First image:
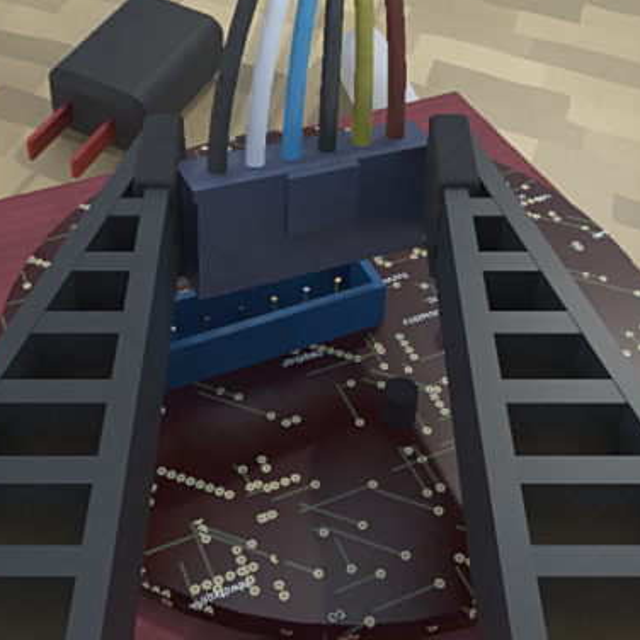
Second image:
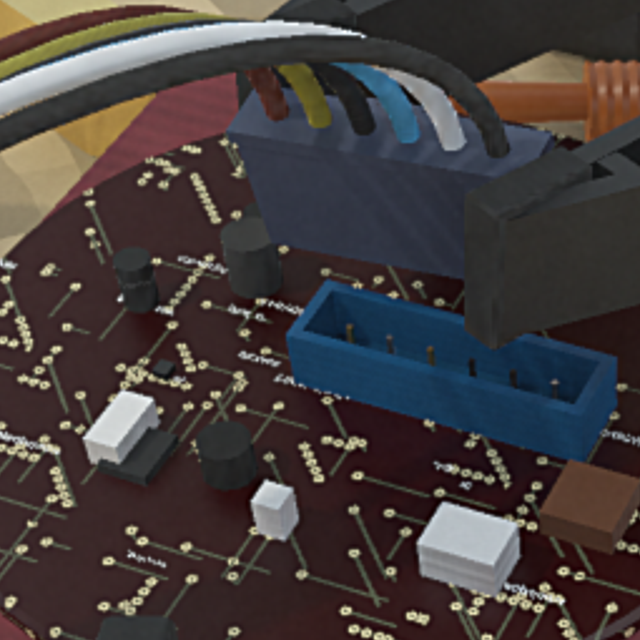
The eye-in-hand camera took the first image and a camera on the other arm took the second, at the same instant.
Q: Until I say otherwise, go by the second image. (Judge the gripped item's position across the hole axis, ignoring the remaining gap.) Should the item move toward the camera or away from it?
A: toward
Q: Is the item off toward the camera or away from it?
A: away
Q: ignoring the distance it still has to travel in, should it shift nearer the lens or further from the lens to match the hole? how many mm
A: nearer the lens, 7.5 mm
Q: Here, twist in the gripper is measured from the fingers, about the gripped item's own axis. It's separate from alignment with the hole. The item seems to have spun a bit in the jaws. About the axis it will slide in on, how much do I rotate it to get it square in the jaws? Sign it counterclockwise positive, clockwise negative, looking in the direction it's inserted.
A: -25°
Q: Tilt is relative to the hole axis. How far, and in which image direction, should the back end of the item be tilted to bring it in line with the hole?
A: 7° to the right
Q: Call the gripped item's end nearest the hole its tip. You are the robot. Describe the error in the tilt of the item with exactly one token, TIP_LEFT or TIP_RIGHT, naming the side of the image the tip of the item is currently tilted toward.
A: TIP_RIGHT
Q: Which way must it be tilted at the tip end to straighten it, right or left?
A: left
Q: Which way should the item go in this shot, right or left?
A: It should go right.
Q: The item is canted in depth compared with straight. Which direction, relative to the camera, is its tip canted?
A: Away from the camera
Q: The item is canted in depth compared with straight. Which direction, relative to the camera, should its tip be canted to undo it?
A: Toward the camera
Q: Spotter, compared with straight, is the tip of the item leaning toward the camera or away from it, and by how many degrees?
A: Away from the camera, 3°
